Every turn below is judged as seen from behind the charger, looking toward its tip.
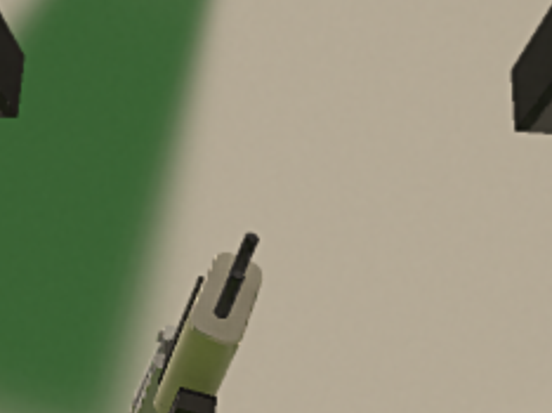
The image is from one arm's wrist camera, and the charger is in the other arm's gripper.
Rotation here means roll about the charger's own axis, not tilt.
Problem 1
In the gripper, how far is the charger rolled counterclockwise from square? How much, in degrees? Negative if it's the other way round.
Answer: 9
